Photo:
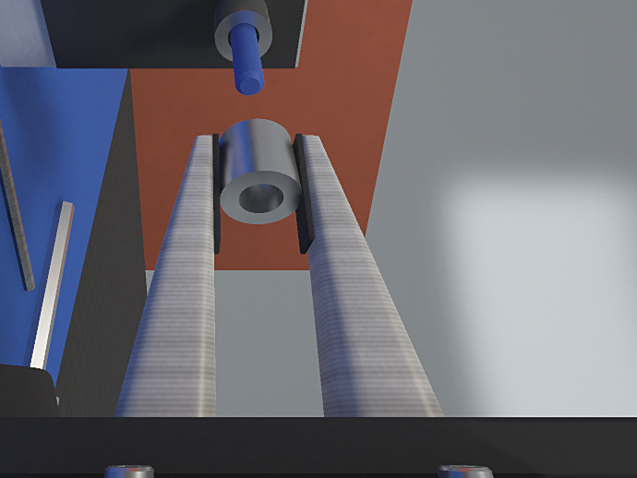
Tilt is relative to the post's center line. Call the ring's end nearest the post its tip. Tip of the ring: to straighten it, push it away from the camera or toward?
Away
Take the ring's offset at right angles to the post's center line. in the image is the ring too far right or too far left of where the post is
too far left
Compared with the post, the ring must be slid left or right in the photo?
Right
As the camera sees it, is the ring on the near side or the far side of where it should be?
the far side
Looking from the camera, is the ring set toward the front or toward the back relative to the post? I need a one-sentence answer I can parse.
It is set toward the back.
